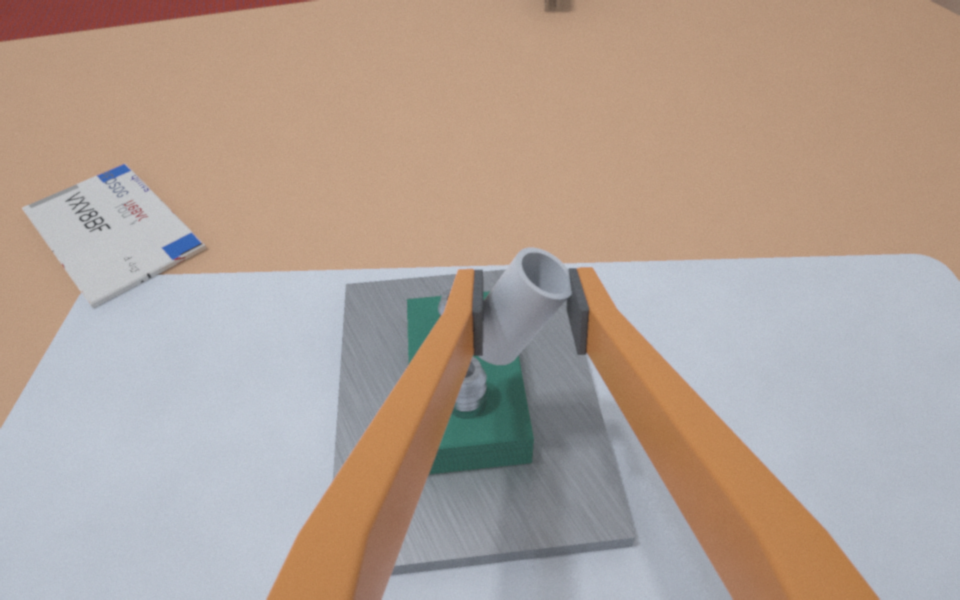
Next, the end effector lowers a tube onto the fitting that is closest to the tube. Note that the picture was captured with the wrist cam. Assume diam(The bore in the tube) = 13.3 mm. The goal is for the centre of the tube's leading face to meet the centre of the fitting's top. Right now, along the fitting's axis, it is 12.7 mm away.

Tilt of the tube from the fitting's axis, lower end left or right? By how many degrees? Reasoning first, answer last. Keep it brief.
Lower end at (491, 340)
20 mm back along its center line: (526, 296)
If it were straight, that would be at (490, 291)
The difference has a component of 36.1 px right
At about 3.93 px/mm, that's 36.1 / 3.93 = 9.2 mm
Its top leans asin(9.2 / 20) = 27° that way, so its lower end points left
Answer: Left, 27°
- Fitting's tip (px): (464, 368)
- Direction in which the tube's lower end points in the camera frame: [-0.44, 0.61, 0.65]
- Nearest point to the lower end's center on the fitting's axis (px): (462, 342)
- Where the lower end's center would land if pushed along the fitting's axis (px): (492, 367)
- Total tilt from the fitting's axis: 27°
